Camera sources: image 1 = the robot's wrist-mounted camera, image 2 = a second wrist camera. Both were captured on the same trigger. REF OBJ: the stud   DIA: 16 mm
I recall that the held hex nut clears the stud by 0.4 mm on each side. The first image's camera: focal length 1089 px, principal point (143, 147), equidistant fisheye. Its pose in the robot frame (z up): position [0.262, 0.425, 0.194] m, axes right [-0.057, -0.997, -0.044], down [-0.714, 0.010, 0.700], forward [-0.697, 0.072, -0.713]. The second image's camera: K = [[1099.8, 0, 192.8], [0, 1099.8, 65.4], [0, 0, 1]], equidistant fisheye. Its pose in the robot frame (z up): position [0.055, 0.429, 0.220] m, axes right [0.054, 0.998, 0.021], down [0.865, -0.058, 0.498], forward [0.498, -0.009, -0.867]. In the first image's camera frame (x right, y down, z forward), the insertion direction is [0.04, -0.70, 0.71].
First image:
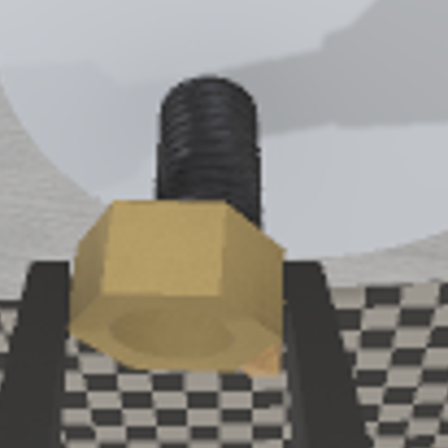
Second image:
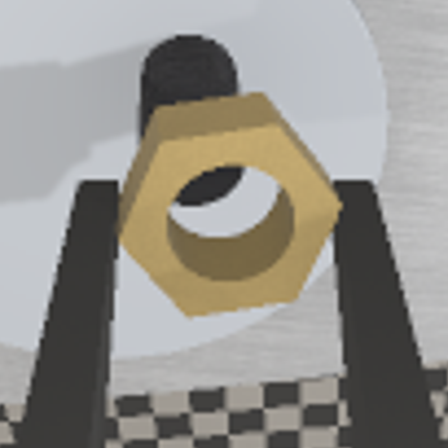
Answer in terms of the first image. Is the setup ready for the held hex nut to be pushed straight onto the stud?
No. Swing the held hex nut's tail end 4° right and 13° to the near side, pivoting on its leading end. Shift the held hex nut 3.9 mm right and 0.9 mm to the far side. Then slide it straight on.
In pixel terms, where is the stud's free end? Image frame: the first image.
(208, 232)
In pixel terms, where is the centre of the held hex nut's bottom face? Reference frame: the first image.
(180, 246)
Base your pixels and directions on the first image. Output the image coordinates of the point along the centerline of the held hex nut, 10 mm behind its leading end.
(173, 311)
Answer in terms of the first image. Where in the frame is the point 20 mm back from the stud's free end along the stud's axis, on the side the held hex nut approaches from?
(207, 347)
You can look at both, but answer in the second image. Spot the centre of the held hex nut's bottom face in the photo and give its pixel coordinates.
(220, 183)
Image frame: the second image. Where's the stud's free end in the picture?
(192, 165)
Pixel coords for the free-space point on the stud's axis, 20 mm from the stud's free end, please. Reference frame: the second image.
(195, 255)
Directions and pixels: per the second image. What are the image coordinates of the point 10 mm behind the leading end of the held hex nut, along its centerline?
(228, 213)
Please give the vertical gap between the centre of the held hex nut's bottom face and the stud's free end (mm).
3.4
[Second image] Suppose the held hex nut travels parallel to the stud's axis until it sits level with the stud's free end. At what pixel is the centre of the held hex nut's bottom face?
(219, 169)
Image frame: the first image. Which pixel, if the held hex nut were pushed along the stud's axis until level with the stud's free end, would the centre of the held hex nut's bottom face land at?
(180, 227)
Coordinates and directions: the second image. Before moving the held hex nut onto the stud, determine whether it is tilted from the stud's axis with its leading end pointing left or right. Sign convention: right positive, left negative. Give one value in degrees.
-4
